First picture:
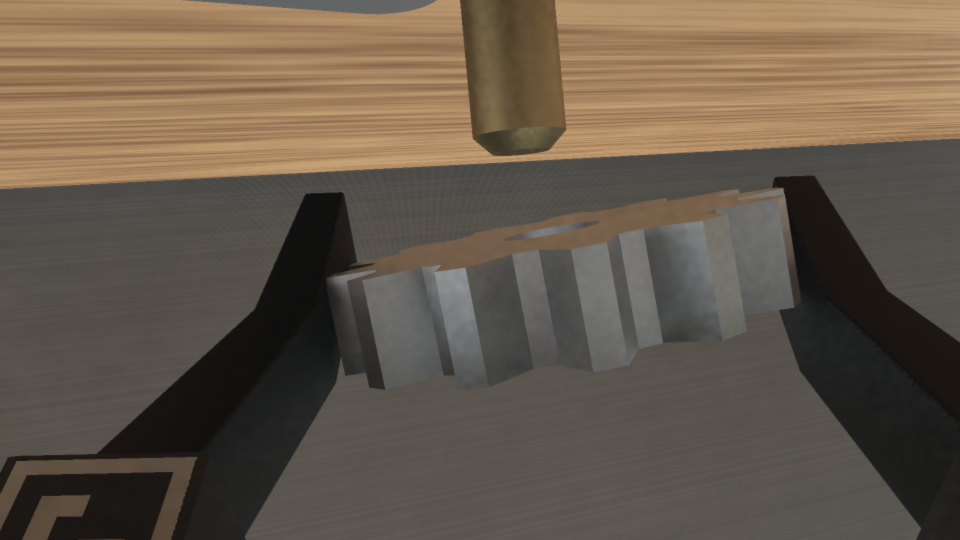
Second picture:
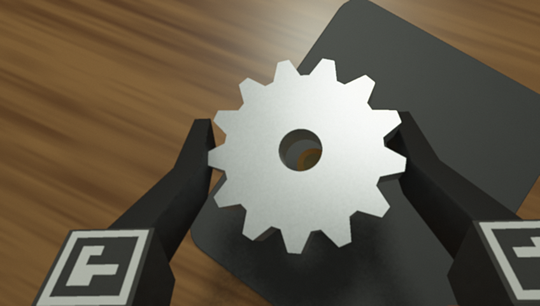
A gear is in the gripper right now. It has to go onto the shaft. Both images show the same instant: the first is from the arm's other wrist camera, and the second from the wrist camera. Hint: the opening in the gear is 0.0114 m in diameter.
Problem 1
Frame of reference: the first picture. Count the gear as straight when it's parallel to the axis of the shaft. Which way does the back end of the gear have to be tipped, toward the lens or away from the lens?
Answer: Toward the lens
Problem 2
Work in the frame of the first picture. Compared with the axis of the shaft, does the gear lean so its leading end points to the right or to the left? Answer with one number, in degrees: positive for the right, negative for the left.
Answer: -5
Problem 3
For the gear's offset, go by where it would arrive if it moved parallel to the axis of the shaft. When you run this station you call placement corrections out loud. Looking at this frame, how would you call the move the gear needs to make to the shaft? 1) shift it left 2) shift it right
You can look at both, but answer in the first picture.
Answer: 1
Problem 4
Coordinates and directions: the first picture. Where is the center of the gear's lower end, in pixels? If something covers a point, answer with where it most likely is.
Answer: [550, 230]
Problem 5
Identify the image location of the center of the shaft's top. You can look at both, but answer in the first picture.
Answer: [521, 152]
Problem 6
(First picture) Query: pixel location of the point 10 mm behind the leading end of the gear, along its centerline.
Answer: [566, 317]
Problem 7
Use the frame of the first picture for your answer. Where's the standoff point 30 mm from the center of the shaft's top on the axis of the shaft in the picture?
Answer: [545, 417]
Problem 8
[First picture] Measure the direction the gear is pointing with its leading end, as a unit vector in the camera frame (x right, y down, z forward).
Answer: [-0.19, -0.98, -0.11]
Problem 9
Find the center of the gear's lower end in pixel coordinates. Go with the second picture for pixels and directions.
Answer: [305, 159]
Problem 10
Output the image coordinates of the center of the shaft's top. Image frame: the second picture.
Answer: [313, 163]
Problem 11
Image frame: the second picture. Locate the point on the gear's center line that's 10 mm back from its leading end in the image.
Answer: [300, 150]
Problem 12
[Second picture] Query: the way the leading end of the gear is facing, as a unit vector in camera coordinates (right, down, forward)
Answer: [0.20, 0.24, 0.95]
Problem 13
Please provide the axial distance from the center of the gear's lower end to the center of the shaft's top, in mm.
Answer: 9.1
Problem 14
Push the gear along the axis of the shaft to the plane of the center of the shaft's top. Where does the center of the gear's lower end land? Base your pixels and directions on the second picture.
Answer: [305, 163]
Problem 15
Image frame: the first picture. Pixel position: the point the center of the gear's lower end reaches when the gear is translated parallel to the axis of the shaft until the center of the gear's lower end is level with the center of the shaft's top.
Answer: [543, 150]
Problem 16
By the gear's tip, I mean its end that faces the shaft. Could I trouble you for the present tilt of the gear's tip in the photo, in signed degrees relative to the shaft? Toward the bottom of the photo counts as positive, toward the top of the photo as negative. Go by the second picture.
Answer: +5°
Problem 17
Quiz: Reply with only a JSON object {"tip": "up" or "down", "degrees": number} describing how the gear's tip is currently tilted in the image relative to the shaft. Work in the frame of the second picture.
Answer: {"tip": "down", "degrees": 5}
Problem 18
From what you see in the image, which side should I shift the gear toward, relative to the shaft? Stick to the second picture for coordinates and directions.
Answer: The right
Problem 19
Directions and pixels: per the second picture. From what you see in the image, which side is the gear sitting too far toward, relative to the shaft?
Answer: The left
